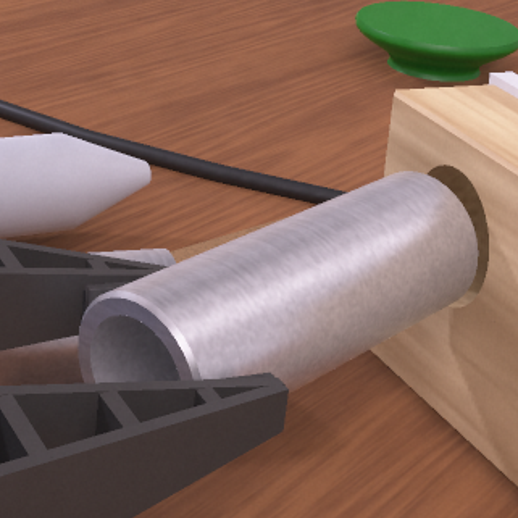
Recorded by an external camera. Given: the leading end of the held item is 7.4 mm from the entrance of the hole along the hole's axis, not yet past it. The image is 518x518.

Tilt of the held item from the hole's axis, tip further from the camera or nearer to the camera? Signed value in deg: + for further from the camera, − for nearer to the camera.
20

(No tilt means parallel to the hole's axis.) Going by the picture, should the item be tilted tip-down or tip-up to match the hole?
tip-down

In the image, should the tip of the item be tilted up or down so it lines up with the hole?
down

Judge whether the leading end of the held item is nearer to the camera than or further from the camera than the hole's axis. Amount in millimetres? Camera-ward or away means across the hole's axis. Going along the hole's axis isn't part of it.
0 mm

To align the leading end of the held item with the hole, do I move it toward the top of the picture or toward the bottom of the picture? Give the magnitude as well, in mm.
0 mm
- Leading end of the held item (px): (418, 240)
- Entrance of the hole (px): (449, 236)
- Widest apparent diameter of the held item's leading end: 143 px
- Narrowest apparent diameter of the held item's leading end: 107 px
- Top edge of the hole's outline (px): (440, 165)
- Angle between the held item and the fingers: 23 degrees
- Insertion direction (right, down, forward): [0.84, -0.11, 0.52]
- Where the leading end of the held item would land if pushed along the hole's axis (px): (449, 236)
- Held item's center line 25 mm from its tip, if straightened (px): (309, 253)
